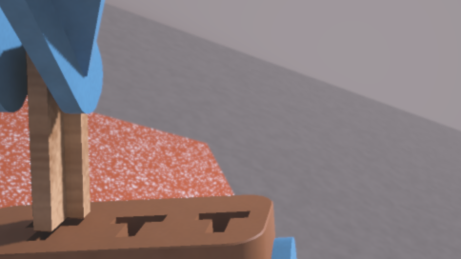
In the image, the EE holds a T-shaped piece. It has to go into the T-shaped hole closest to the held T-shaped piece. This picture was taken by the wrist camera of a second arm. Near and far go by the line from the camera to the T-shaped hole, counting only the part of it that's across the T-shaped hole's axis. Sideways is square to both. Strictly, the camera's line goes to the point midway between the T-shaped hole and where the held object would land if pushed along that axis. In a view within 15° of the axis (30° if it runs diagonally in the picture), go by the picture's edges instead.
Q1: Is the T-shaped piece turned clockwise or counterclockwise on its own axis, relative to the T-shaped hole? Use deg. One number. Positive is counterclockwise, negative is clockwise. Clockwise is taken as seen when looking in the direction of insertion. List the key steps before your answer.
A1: Across its leading end, its midline runs from [28, 221] to [80, 222]
Matched to the T-shaped hole, that would run from [28, 220] to [80, 222]
So it's rolled about 0°
So: 0
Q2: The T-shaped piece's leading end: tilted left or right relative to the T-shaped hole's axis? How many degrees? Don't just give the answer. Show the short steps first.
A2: Leading end at [54, 221]
20 mm back along its center line: [50, 115]
If it were straight, that would be at [42, 115]
The difference has a component of 8.0 px right
At about 6.11 px/mm, that's 8.0 / 6.11 = 1.3 mm
Its tail end leans asin(1.3 / 20) = 4° that way, so its leading end points left
So: 4° left
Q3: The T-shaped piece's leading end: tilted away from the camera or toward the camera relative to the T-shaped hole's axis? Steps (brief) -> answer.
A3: Leading end at [54, 221]
20 mm back along its center line: [50, 115]
If it were straight, that would be at [42, 115]
The difference has a component of 0.8 px toward the camera
At about 1.01 px/mm, that's 0.8 / 1.01 = 0.8 mm
Its tail end leans asin(0.8 / 20) = 2° that way, so its leading end points away from the camera
So: away
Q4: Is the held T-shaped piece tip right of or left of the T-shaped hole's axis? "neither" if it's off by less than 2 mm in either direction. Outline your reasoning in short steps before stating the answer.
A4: Leading end at [54, 221], T-shaped hole at [47, 229]
Gap along the axis ≈ 0.8 mm
Pushed straight in, it lands at [54, 225]
Its miss has a component of 7.8 px right
Scale that way ≈ 6.06 px/mm
Offset = 7.8 / 6.06 = 1.3 mm
So: neither
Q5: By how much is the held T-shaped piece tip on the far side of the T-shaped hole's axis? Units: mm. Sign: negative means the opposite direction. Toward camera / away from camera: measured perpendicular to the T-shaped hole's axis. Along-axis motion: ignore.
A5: +1.6
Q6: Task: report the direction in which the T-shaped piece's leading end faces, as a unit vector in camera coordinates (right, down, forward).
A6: [-0.03, 0.99, 0.15]
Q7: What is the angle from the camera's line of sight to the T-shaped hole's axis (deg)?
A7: 71
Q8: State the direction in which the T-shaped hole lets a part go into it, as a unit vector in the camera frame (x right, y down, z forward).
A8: [0.05, 0.99, 0.14]
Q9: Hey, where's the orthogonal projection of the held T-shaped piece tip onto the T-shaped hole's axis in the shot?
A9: [47, 225]
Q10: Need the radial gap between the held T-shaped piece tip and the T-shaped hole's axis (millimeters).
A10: 2.0
